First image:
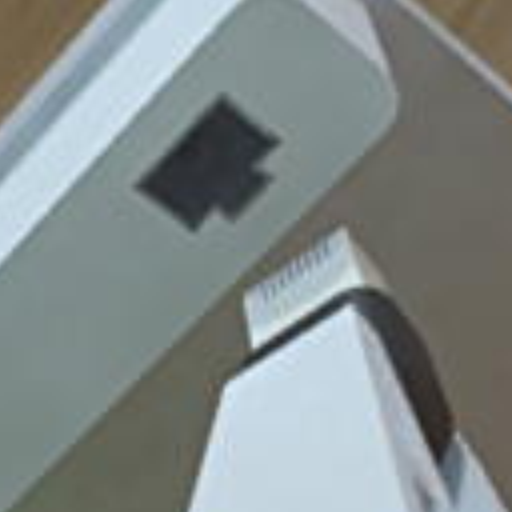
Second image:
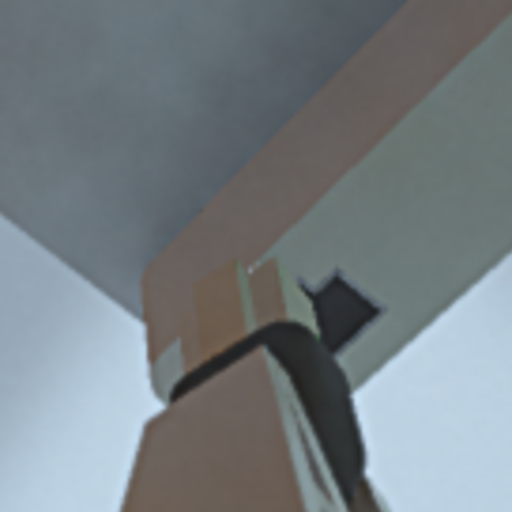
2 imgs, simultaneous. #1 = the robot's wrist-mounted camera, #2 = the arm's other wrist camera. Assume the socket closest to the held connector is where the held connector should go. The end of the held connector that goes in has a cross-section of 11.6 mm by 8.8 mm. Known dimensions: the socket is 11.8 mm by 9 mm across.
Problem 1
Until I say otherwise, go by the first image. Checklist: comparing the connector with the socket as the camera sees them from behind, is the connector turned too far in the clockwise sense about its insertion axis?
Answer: Yes

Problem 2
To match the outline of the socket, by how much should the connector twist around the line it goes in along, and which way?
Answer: Anticlockwise, 12°.

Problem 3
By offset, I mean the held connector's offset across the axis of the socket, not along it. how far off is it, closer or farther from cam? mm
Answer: farther, 9.8 mm

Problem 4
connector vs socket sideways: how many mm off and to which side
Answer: 7.9 mm, right

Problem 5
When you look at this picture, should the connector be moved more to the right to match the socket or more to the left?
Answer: left

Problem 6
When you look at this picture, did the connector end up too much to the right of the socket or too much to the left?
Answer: right
